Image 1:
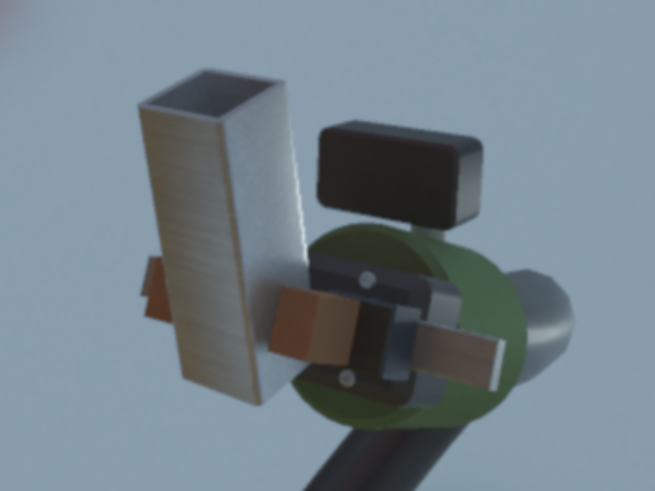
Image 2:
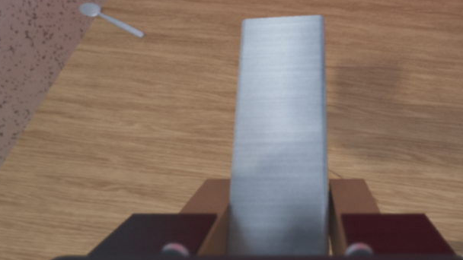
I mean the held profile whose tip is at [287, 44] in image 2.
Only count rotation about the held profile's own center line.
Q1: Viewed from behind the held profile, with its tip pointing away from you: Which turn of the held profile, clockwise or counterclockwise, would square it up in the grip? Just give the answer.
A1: clockwise
